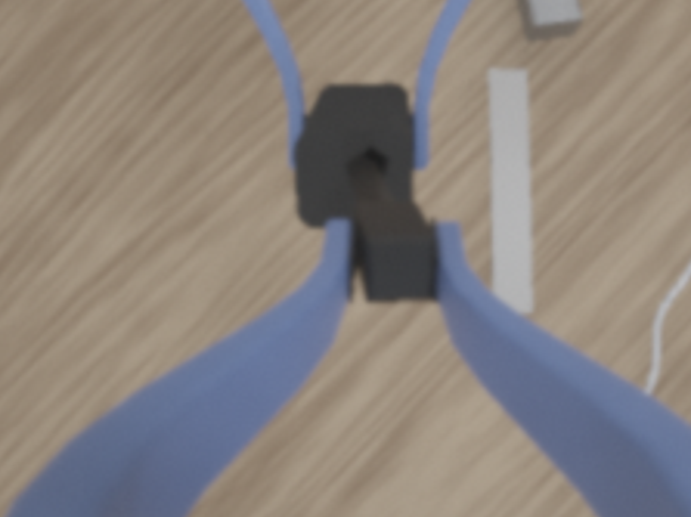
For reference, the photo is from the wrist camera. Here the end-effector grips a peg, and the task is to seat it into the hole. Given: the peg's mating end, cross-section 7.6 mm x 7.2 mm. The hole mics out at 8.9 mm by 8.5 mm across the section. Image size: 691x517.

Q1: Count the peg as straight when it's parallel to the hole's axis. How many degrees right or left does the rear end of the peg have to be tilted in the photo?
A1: 6° left.

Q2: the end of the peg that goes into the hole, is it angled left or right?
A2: left

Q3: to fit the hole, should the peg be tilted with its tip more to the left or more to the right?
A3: right

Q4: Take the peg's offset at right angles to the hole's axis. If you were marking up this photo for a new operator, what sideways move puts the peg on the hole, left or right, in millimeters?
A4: Right, 2.6 mm

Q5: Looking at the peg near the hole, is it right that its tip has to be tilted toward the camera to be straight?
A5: Yes

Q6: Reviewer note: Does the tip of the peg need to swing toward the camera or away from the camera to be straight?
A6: The tip needs to swing 5° toward the camera.

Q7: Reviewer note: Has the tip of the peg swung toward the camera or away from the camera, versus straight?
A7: The tip has swung 5° away from the camera.
